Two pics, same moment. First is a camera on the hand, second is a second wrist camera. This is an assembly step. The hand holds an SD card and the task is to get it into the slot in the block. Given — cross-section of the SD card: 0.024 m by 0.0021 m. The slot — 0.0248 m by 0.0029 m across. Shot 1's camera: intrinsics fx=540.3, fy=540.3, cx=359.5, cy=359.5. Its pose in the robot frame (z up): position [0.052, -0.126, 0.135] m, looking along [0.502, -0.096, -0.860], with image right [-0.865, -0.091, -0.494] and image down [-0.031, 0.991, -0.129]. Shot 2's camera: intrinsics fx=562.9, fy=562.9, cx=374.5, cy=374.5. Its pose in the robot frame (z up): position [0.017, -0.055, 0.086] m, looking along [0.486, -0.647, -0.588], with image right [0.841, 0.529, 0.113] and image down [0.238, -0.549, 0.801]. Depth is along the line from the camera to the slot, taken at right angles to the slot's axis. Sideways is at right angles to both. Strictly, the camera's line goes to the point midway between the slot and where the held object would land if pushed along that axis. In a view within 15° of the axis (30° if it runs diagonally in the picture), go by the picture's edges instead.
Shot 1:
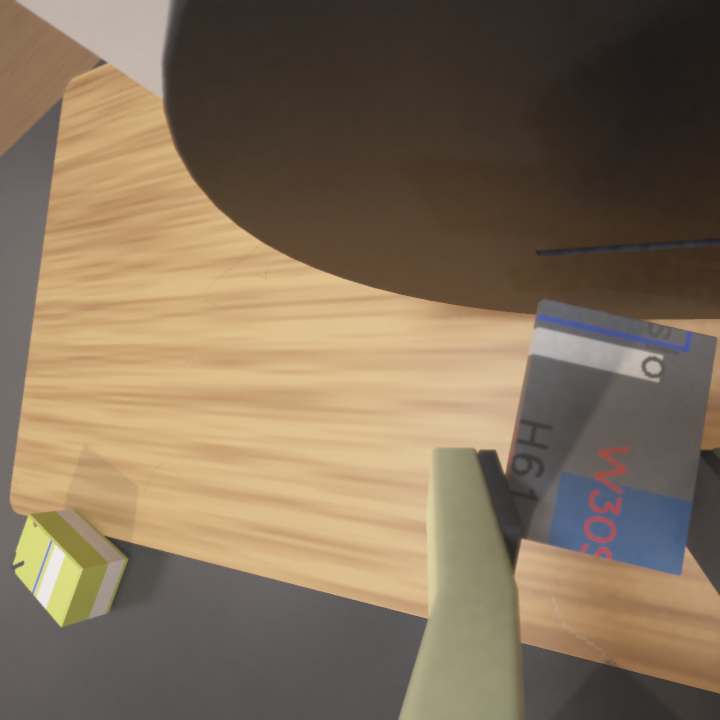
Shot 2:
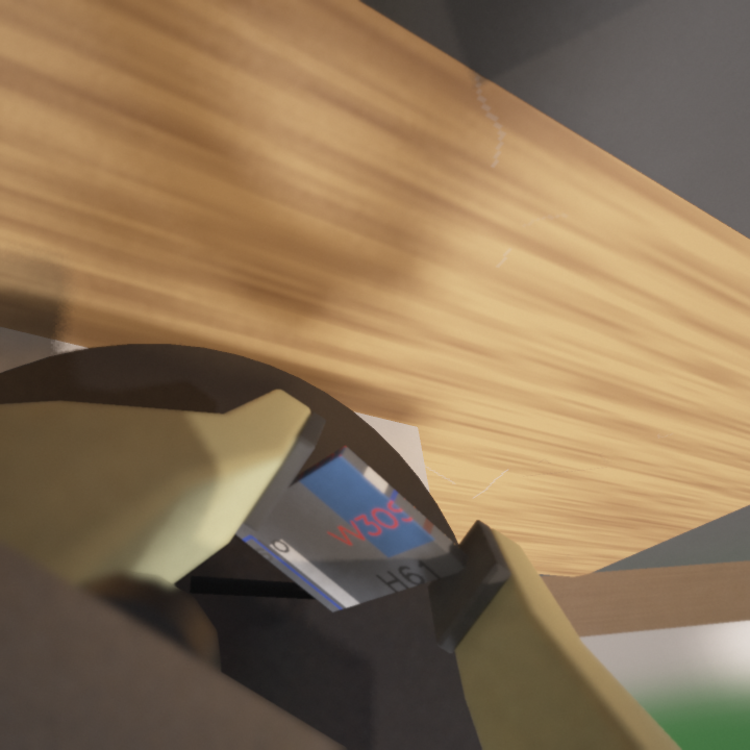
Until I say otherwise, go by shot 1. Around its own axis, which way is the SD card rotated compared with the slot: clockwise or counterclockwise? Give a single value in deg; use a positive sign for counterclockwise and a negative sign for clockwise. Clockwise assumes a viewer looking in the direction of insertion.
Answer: -30
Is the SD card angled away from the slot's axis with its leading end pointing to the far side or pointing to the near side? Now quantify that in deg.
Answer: far side, 5 degrees
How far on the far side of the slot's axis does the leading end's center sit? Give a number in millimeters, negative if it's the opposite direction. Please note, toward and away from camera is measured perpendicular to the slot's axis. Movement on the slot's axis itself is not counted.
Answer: 0.9
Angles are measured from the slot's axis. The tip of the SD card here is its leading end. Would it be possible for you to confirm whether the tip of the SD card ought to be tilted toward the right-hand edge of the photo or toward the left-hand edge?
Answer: It ought to be tilted toward the left-hand edge.
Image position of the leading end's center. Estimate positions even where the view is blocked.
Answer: (626,318)
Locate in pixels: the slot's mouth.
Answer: (629,247)
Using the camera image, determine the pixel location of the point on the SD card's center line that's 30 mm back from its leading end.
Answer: (588,537)
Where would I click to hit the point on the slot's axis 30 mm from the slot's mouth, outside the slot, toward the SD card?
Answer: (619,467)
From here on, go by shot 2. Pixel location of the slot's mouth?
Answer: (259,588)
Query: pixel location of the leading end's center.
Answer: (283,565)
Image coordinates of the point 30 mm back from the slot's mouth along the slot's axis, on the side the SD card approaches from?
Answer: (341,525)
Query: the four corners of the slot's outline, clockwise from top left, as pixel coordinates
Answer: (190,575), (320,584), (321,599), (189,593)
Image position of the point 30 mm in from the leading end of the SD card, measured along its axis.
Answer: (398,513)
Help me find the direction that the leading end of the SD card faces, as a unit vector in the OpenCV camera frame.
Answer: [-0.62, 0.45, 0.64]
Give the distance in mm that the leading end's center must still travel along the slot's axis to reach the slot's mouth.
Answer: 9.8 mm
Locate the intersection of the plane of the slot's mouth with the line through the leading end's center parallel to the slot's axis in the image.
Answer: (259,583)
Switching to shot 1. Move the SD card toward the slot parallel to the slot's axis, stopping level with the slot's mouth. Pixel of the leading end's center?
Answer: (629,249)
